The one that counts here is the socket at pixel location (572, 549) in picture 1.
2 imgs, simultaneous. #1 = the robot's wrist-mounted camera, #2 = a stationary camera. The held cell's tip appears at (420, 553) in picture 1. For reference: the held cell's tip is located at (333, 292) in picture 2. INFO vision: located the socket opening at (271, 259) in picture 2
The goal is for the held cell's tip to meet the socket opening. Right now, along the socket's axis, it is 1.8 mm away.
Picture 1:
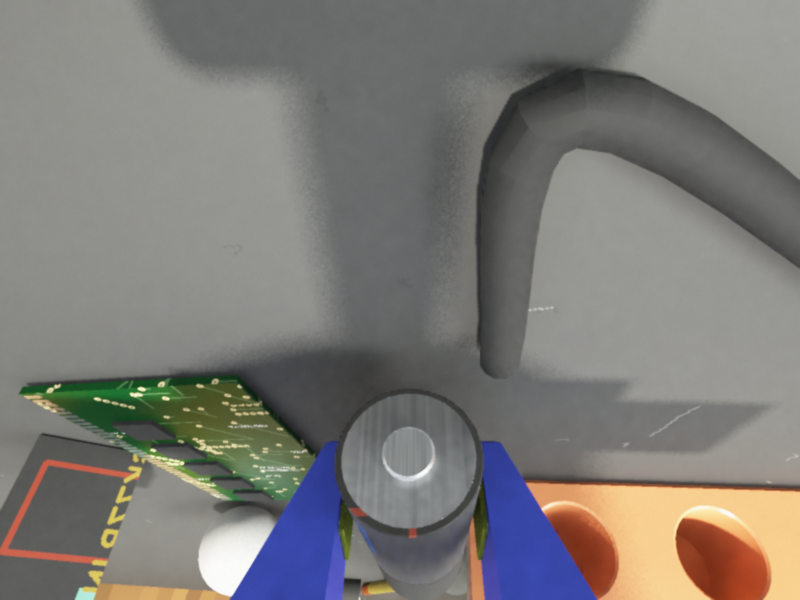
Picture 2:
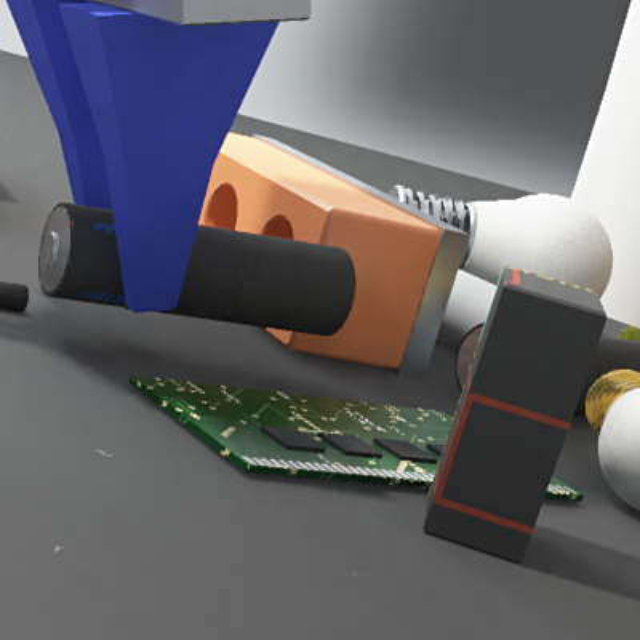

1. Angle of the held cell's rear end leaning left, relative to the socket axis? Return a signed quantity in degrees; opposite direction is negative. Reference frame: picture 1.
2
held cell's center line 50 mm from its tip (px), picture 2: (137, 262)
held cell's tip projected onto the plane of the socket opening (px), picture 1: (420, 554)
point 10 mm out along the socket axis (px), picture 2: (236, 252)

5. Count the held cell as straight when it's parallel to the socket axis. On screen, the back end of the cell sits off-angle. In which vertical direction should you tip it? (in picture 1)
Down

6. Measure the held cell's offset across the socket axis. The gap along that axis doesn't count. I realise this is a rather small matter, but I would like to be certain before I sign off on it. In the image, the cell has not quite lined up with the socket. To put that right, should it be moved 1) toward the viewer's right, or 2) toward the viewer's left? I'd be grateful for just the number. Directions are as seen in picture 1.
1

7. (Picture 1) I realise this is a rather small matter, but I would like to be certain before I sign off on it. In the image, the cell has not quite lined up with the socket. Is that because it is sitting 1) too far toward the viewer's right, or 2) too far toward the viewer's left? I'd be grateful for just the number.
2
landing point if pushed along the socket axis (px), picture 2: (339, 293)
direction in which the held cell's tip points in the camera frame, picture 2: [0.93, 0.13, 0.33]

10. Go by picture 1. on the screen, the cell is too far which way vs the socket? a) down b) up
a

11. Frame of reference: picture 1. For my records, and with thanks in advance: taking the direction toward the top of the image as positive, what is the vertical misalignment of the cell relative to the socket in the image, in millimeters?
-1 mm
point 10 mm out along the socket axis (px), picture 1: (583, 542)
